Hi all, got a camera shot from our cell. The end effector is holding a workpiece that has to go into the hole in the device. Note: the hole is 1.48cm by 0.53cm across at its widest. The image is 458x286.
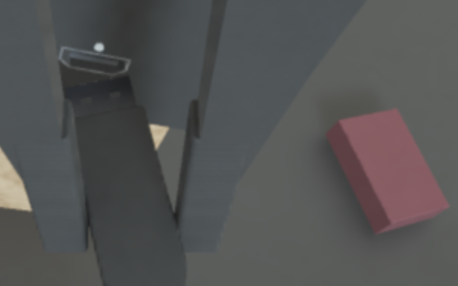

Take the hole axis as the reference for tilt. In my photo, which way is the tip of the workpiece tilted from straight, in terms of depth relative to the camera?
Toward the camera
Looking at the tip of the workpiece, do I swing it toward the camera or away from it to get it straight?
Away
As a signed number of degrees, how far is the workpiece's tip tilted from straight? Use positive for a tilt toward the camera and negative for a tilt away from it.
+3°
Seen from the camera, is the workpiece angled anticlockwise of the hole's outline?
Yes
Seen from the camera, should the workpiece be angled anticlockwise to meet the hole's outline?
No
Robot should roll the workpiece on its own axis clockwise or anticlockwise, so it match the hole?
clockwise
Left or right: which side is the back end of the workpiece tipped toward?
Right
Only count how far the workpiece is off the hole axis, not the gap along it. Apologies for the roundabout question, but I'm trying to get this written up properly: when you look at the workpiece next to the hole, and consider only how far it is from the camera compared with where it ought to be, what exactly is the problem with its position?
It's too close to the camera
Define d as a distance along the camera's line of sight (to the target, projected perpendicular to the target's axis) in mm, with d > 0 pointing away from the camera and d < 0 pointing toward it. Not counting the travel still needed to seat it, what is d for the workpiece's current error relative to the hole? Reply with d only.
-4.4
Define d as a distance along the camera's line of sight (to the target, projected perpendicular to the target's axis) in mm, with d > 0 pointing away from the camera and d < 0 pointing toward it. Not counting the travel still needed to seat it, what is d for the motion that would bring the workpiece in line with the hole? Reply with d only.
4.4
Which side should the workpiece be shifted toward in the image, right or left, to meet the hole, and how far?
Left, 0.8 mm
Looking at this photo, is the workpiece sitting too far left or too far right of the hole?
It's sitting too far right.
